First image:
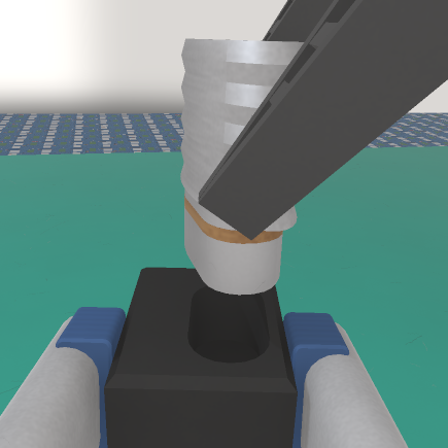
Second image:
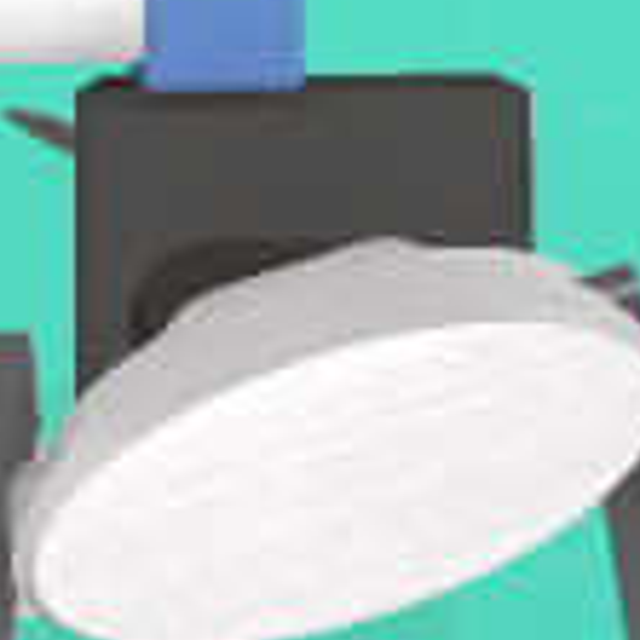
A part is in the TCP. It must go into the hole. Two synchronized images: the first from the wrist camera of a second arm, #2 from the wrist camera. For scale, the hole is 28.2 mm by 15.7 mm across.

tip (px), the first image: [228, 263]
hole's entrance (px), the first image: [228, 317]
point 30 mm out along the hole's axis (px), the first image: [233, 177]
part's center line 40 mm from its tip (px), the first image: [236, 57]
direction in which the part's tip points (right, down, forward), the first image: [-0.03, 0.96, 0.29]
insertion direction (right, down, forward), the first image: [-0.02, 0.94, 0.33]
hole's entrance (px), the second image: [286, 329]
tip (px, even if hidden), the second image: [313, 350]
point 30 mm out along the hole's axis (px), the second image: [285, 401]
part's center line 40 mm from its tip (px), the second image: [346, 472]
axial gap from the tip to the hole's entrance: 11 mm
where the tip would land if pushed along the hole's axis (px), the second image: [311, 327]
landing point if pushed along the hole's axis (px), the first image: [227, 311]
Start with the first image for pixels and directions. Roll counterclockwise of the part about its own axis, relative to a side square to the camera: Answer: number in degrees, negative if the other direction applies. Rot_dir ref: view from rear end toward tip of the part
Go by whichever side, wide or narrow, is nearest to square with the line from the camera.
+19
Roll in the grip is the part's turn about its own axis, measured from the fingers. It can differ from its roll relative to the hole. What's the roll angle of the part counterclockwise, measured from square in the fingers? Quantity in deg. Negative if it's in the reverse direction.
+17
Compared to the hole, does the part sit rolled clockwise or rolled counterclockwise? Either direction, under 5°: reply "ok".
counterclockwise
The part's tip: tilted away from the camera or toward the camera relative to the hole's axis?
toward
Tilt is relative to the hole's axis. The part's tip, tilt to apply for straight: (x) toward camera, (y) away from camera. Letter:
y
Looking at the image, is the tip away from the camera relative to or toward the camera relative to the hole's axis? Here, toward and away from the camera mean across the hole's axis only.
away
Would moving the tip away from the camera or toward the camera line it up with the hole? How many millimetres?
toward, 2 mm
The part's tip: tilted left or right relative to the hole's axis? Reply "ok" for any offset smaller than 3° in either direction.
ok
